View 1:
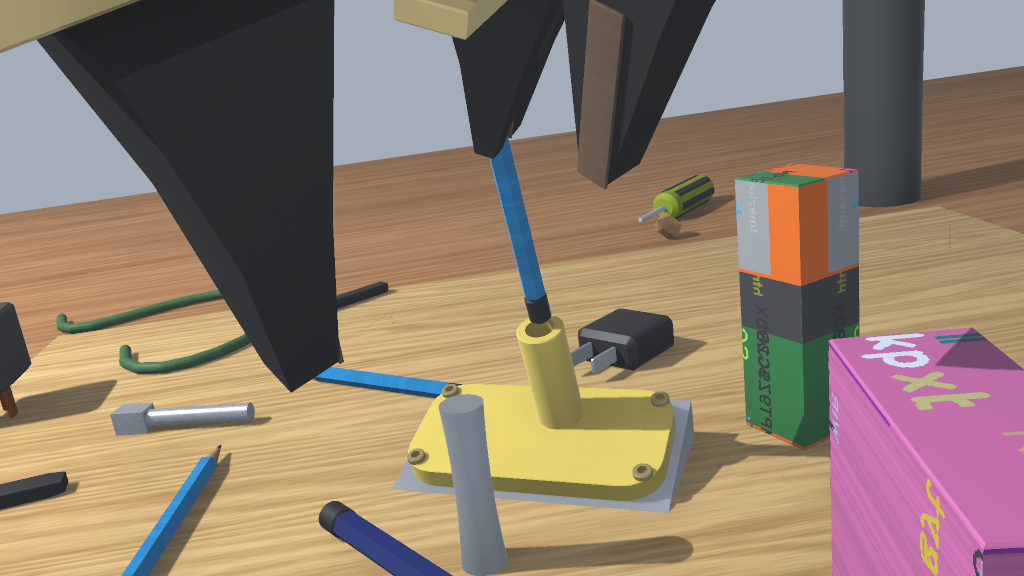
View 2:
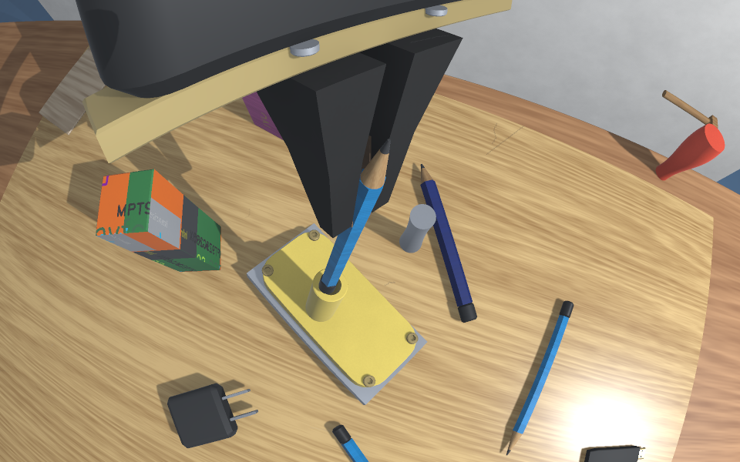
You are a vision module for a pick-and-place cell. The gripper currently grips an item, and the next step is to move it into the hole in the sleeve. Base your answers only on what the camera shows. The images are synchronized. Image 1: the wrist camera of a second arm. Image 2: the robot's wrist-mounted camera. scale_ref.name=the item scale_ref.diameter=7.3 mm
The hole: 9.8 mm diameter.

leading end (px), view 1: (540, 319)
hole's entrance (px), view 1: (539, 328)
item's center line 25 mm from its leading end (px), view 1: (525, 254)
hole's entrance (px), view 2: (330, 284)
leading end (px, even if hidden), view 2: (326, 286)
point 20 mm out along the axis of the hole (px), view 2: (337, 268)
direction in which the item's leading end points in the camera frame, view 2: [-0.24, 0.44, 0.86]
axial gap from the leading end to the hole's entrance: 1.7 mm
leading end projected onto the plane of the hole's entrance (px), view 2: (326, 287)
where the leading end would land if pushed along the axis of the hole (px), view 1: (542, 323)
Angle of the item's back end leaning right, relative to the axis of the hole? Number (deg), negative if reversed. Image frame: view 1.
0
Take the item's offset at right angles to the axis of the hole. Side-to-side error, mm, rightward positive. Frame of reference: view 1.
1.1 mm
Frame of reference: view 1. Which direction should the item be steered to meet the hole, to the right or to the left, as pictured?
It should be steered to the left.
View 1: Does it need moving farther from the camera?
No.
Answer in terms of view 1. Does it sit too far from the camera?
Yes.
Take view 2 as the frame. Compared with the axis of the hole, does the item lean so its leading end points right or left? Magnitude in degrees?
0°
